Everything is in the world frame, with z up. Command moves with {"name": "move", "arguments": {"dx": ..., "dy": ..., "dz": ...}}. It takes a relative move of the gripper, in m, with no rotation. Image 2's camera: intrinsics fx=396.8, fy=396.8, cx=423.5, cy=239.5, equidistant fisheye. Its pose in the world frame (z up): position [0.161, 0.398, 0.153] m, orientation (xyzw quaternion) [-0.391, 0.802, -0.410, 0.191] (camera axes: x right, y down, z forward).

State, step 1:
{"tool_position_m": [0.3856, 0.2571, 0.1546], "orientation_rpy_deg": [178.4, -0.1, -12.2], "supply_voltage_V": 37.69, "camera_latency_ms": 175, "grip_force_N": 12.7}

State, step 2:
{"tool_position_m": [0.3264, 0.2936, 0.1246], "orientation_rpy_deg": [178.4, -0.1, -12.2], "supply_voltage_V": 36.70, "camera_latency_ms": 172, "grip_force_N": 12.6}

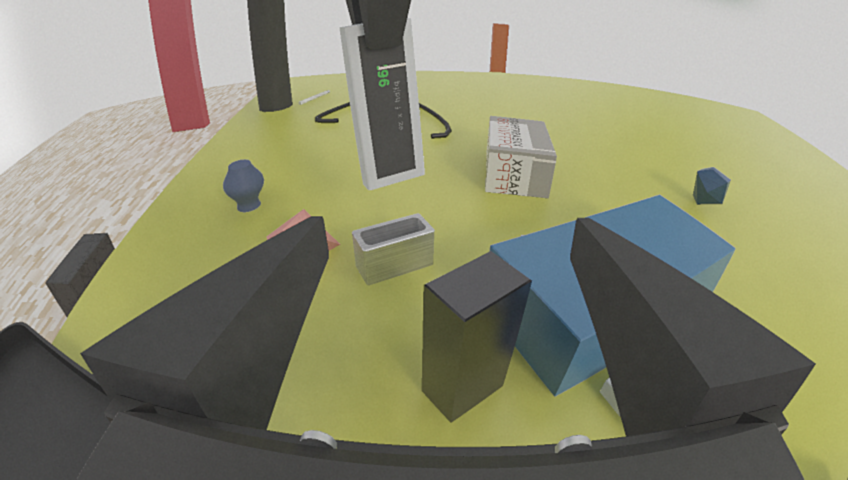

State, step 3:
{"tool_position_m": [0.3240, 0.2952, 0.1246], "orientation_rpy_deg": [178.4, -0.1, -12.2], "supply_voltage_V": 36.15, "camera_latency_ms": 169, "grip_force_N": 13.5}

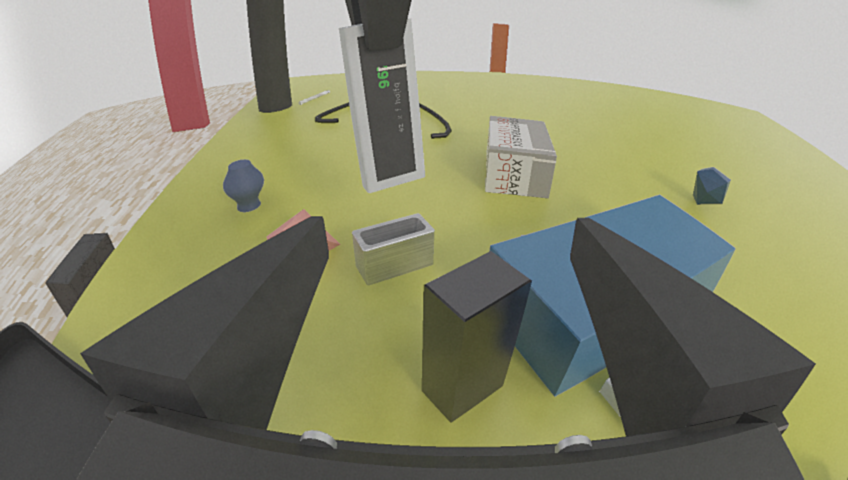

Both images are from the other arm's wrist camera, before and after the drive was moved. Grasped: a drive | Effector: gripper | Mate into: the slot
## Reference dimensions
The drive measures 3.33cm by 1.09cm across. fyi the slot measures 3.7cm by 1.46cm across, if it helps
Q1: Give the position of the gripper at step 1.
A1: [0.3856, 0.2571, 0.1546]
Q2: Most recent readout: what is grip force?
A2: 13.5 N
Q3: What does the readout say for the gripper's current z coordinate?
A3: 0.1246 m
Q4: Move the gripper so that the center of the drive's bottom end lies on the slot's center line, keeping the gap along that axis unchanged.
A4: {"name": "move", "arguments": {"dx": -0.0051, "dy": 0.0052, "dz": 0.0000}}
